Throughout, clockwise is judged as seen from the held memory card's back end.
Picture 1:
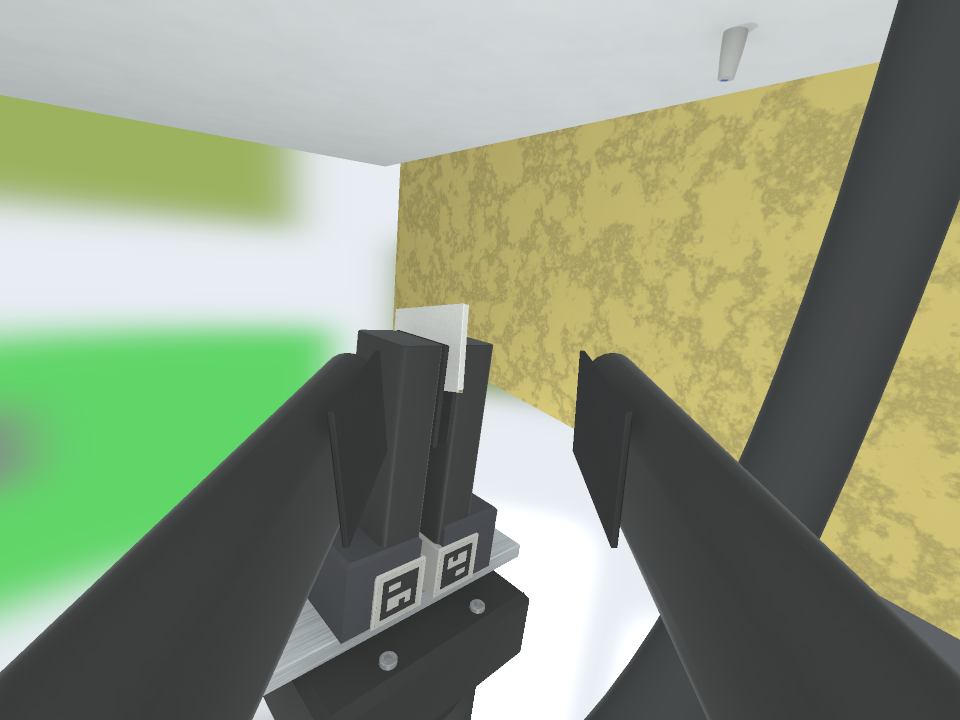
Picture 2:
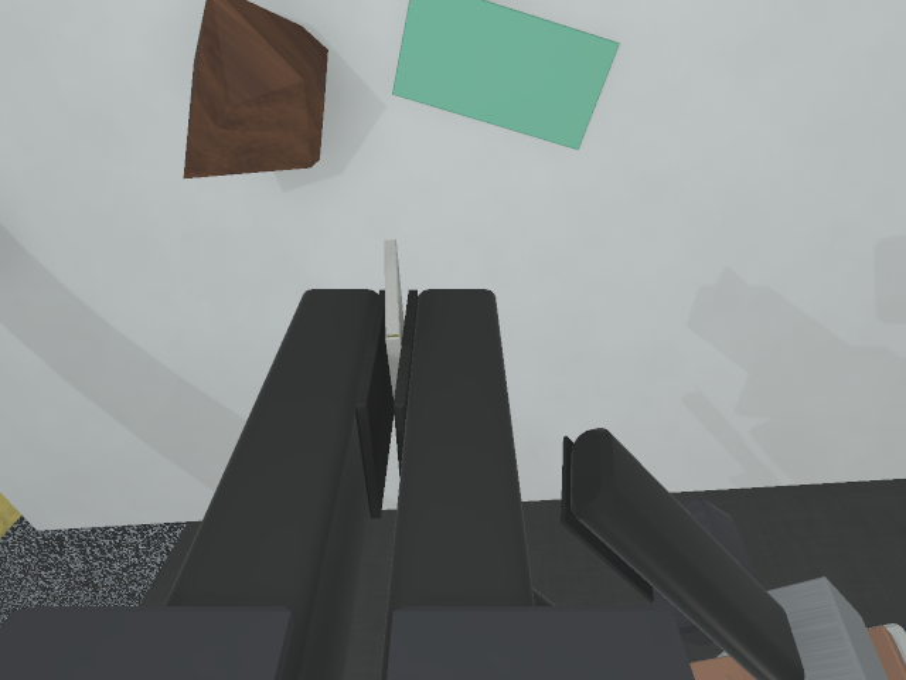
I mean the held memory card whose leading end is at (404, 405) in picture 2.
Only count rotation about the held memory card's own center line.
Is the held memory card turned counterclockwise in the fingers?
Yes

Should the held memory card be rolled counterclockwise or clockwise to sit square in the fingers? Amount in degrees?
Clockwise, 6°
